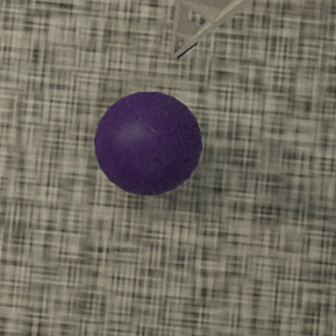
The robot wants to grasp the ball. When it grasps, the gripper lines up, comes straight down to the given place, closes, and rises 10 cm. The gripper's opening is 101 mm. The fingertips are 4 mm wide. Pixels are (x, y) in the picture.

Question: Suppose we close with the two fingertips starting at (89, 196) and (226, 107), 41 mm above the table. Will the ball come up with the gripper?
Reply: Yes.
